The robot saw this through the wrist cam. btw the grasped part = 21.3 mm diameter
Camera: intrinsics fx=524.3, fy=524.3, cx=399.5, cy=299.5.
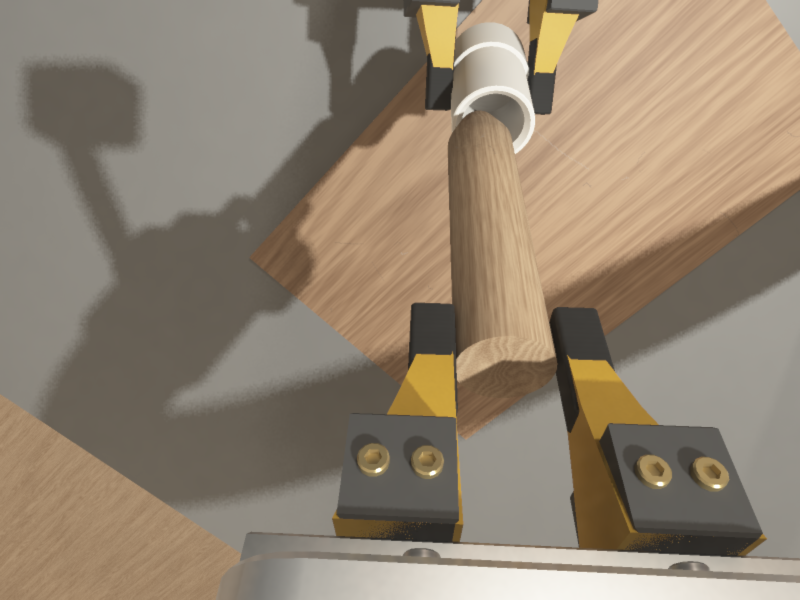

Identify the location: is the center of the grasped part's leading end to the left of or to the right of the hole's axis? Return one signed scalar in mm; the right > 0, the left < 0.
-5.3

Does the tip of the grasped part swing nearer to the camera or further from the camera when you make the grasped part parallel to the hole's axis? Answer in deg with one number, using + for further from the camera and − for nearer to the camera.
-1.9

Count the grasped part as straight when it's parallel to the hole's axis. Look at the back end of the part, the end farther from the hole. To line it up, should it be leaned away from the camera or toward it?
Away

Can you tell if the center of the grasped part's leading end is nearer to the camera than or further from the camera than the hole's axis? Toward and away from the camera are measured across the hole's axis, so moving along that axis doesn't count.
nearer

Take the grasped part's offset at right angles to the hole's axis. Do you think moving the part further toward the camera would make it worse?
Yes

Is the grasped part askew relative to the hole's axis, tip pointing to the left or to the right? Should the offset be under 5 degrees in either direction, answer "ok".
ok
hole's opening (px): [492, 126]
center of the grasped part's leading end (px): [477, 128]
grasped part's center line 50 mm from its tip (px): [487, 213]
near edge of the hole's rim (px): [490, 96]
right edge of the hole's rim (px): [524, 121]
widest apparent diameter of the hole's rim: 65 px
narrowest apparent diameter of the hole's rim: 56 px
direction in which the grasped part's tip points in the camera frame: [0.05, -0.71, 0.70]
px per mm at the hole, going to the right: 2.9
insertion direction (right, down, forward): [0.06, -0.74, 0.67]
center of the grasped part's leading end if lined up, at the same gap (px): [493, 131]
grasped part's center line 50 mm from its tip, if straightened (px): [484, 219]
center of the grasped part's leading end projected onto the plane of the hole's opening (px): [477, 123]
